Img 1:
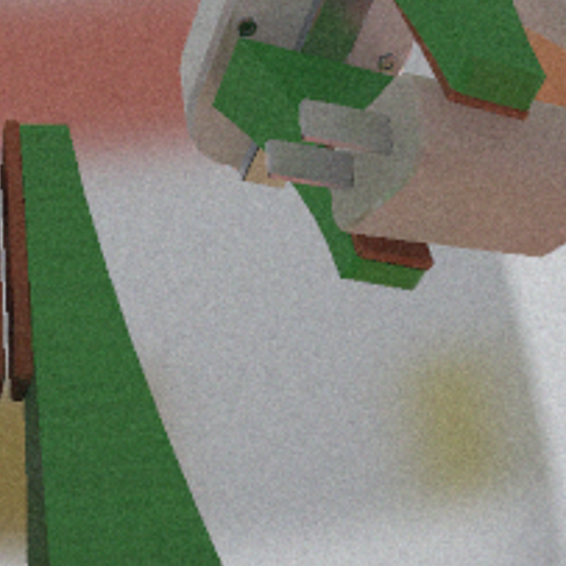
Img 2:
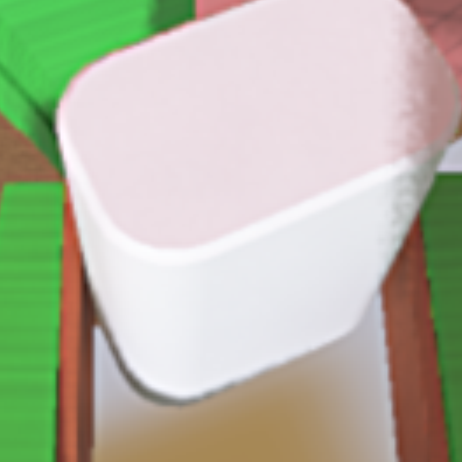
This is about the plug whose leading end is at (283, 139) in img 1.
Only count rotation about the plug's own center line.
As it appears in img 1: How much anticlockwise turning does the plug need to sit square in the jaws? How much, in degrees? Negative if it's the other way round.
+24
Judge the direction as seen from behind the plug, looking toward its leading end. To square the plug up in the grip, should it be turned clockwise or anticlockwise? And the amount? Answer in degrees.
24 degrees clockwise
